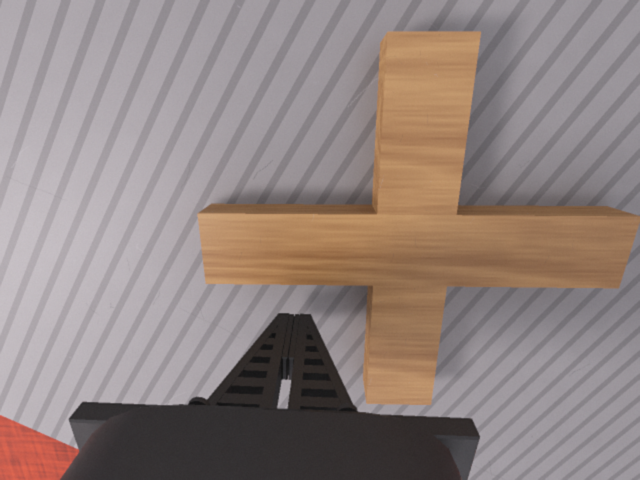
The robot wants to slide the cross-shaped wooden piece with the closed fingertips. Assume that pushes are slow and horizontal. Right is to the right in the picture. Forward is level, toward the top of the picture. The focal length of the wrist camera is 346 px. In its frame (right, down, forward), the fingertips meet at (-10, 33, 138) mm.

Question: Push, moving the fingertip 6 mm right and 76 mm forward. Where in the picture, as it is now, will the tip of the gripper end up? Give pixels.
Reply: (307, 123)

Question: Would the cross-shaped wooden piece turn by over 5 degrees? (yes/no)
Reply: yes

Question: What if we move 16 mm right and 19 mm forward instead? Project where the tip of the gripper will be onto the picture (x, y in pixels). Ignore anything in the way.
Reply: (336, 279)
